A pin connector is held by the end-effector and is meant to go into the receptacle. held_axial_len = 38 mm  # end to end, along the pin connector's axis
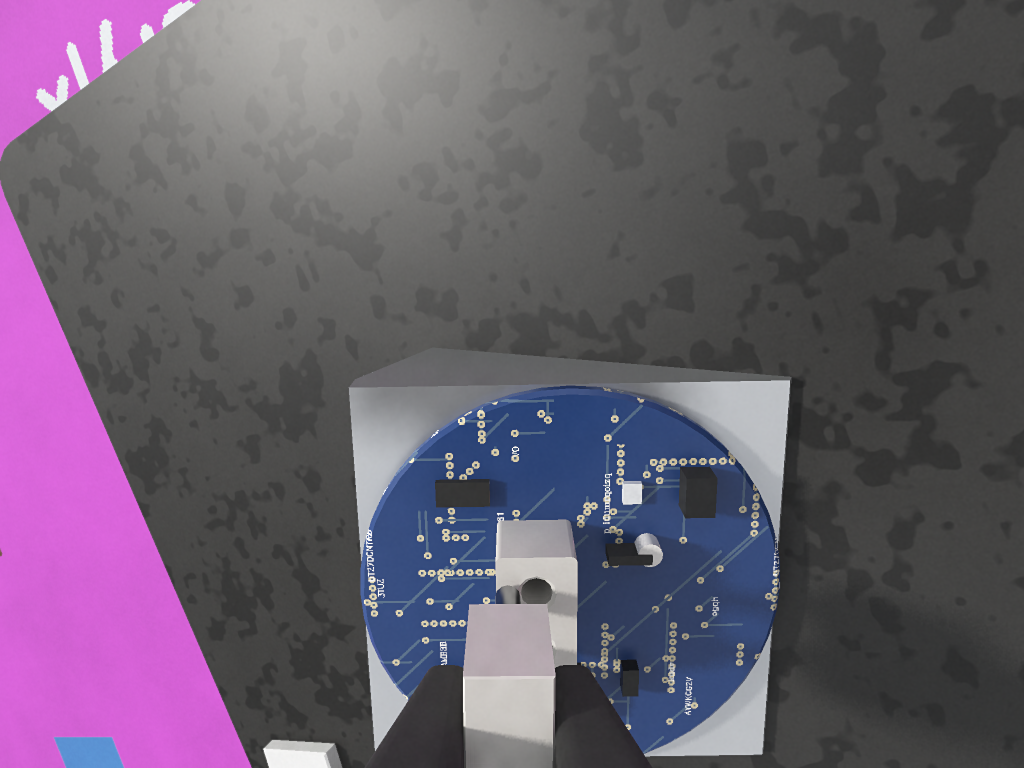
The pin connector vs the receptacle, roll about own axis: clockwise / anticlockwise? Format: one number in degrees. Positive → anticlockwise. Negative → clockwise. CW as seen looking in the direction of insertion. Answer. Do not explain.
-1
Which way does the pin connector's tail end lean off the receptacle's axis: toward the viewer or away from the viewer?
toward
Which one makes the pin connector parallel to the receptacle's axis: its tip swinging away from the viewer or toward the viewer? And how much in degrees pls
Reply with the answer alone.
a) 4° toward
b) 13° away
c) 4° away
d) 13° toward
a
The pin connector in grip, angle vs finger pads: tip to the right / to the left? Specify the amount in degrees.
1° left
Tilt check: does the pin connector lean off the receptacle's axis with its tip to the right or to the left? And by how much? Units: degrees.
1° left
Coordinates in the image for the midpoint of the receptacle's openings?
(537, 622)
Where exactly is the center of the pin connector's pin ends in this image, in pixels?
(507, 626)
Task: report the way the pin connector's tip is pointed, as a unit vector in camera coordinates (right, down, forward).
[-0.01, -0.19, 0.98]
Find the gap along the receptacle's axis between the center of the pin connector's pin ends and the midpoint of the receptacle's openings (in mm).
2
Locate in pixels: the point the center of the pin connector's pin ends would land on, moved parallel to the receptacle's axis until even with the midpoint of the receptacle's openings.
(507, 622)
